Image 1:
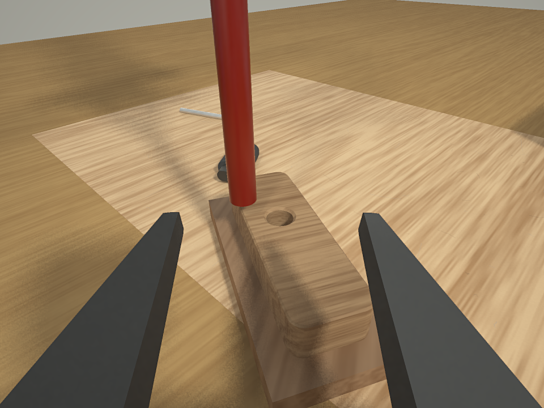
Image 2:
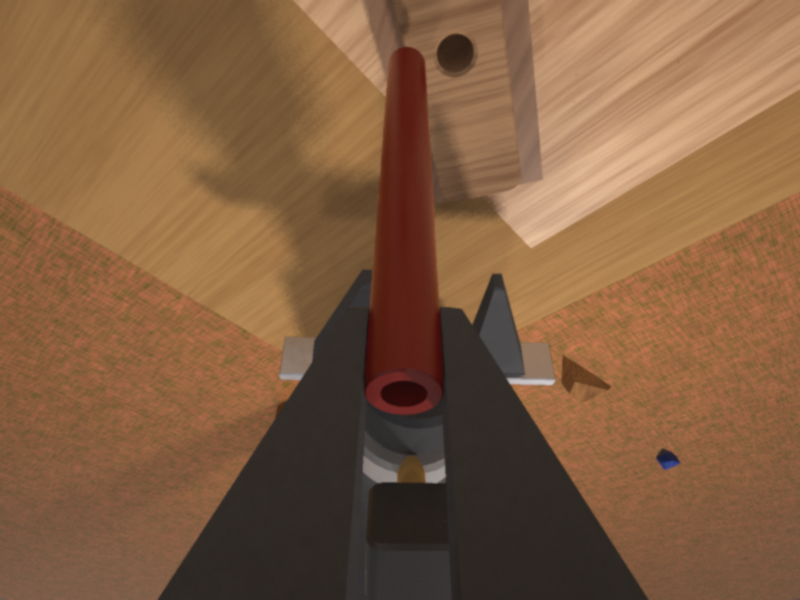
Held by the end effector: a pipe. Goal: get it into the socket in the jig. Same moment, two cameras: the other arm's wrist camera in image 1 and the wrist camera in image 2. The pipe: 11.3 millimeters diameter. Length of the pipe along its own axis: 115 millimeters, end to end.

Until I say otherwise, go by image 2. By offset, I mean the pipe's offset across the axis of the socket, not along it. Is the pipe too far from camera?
No
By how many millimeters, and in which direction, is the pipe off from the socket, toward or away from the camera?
2 mm toward the camera
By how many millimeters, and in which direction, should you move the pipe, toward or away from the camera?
2 mm away from the camera
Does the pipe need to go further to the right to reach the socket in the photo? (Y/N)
Y
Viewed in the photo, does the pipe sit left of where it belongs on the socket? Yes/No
Yes
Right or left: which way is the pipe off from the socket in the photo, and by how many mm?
Left, 15 mm
